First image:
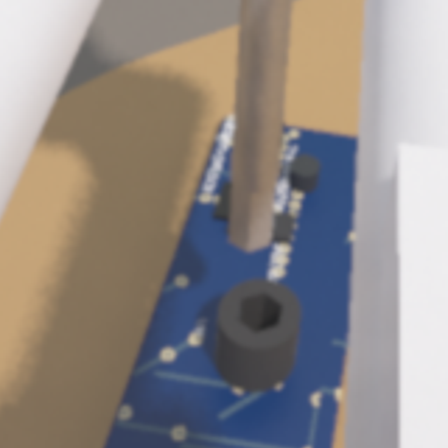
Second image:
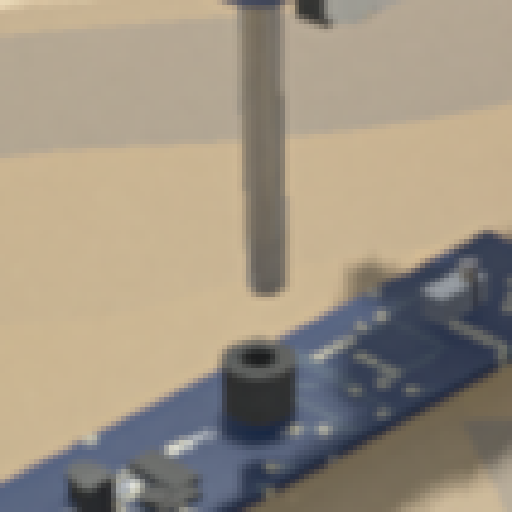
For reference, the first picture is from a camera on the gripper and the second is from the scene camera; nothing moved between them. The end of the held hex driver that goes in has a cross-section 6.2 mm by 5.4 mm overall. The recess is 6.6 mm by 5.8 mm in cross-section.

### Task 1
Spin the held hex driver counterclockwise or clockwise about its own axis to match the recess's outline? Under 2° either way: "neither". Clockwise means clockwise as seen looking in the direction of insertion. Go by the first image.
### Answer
clockwise

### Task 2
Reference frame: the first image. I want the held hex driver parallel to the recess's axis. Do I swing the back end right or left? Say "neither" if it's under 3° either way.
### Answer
neither

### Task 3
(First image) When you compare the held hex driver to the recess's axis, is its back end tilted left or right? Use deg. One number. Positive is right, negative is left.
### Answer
-2

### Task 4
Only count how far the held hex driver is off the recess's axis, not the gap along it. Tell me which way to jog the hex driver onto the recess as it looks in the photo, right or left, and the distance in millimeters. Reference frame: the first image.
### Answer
Right, 2 millimeters
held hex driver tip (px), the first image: [250, 236]
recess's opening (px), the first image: [260, 312]
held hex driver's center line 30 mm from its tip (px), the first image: [263, 44]
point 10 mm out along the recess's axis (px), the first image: [266, 257]
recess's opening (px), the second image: [258, 357]
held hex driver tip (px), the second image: [267, 287]
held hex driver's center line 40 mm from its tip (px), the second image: [260, 50]
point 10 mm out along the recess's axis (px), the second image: [256, 300]
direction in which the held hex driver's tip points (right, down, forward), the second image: [0.07, 0.85, 0.53]
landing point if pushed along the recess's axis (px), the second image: [269, 363]
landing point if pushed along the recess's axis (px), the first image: [243, 309]
